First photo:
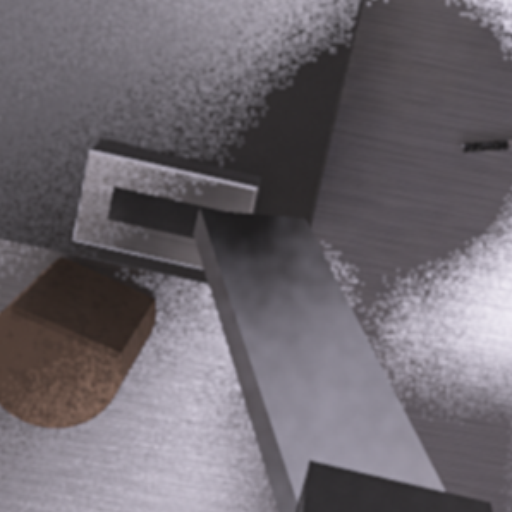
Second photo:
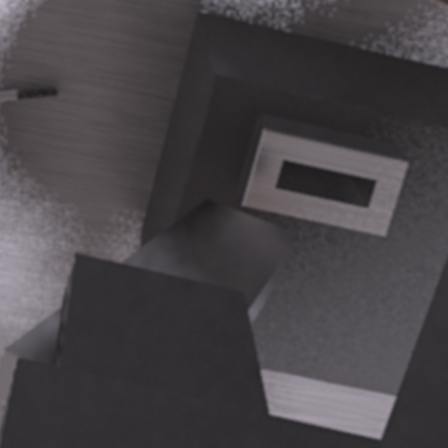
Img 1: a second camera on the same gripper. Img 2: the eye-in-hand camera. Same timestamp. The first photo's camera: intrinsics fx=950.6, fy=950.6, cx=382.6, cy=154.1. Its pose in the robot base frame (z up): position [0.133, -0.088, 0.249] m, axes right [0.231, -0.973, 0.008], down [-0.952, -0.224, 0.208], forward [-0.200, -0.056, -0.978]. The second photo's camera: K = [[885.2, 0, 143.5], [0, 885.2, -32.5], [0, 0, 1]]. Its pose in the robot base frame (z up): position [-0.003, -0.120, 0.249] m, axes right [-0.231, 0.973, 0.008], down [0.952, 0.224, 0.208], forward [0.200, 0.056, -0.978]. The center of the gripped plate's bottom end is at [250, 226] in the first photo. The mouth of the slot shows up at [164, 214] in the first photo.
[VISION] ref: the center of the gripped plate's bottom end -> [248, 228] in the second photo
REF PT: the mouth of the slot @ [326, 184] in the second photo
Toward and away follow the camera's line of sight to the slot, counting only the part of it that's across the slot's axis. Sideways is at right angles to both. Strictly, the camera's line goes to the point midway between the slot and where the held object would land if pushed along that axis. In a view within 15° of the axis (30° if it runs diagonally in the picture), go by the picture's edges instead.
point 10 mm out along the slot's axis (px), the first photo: [152, 229]
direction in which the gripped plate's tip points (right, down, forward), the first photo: [-0.33, -0.45, 0.83]
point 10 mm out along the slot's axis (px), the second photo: [335, 205]
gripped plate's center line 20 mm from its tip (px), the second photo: [227, 251]
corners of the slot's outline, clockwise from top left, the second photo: [283, 159], [377, 180], [368, 208], [274, 188]
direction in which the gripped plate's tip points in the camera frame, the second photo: [0.31, 0.07, 0.95]
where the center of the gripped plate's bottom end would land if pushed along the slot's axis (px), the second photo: [240, 193]
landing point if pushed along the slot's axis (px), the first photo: [260, 203]
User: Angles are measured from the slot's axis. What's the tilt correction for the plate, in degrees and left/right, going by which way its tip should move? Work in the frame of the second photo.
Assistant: 12° left
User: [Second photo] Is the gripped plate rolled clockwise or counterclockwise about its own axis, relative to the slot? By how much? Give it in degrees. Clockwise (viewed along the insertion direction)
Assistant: 1° clockwise
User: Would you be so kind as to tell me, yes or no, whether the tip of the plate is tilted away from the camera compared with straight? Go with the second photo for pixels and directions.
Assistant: Yes
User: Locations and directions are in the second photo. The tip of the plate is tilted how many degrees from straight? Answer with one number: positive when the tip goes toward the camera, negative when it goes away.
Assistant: -21°
